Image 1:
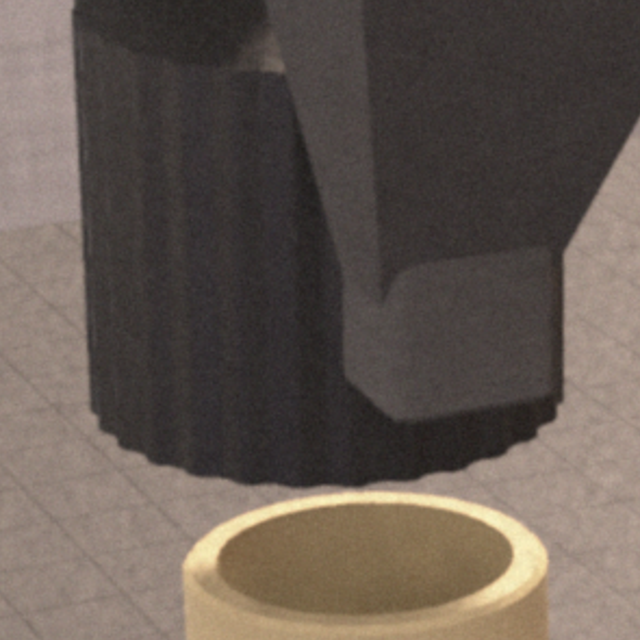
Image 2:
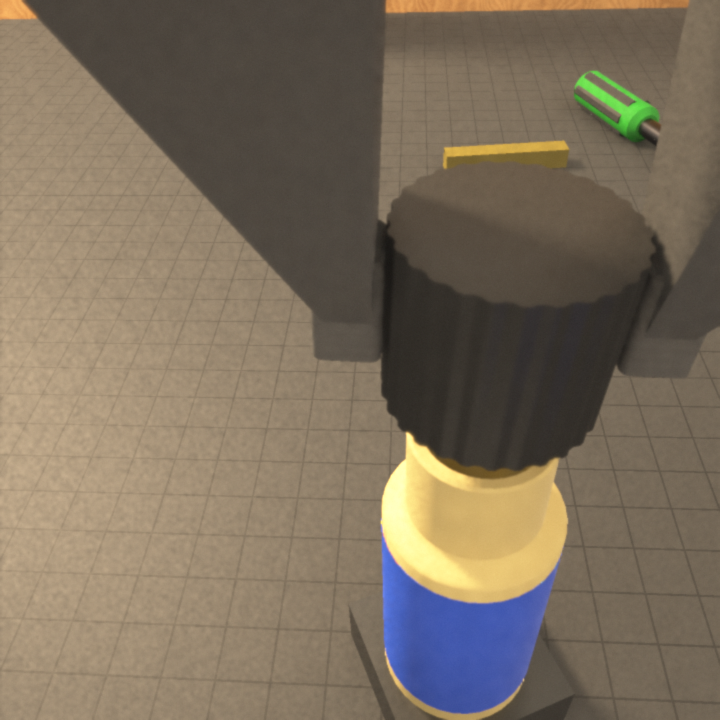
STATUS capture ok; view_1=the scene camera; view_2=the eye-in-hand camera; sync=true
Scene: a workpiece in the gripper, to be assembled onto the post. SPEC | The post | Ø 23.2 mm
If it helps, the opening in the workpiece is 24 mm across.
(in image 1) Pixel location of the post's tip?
x=364, y=556
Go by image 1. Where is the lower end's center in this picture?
x=327, y=394
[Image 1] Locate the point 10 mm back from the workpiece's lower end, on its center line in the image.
x=323, y=244
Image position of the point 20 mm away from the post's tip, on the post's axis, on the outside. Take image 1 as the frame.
x=354, y=256
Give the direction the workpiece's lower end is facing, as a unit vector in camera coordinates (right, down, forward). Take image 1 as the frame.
[0.02, 0.93, 0.36]
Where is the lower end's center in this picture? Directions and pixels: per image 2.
x=488, y=385
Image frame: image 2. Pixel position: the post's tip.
x=483, y=428
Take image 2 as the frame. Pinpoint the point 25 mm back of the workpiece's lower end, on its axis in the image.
x=517, y=229
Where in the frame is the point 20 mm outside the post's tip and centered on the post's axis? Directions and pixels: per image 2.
x=496, y=326
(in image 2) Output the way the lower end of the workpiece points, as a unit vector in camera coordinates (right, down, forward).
[-0.01, 0.73, 0.69]
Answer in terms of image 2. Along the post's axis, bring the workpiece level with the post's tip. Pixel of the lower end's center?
x=481, y=438
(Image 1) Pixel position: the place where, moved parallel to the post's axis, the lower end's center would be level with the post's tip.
x=333, y=559
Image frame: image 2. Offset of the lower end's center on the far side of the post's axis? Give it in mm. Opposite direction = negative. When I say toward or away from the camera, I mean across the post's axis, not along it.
-2.0
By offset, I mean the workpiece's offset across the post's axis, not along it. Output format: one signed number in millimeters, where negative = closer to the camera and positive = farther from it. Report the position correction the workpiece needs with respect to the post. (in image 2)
2.0
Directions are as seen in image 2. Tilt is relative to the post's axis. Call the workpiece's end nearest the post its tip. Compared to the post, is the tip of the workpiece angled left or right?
Left.
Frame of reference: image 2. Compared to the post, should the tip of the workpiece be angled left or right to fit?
Right.
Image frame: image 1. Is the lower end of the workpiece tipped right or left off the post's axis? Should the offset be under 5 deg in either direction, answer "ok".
ok
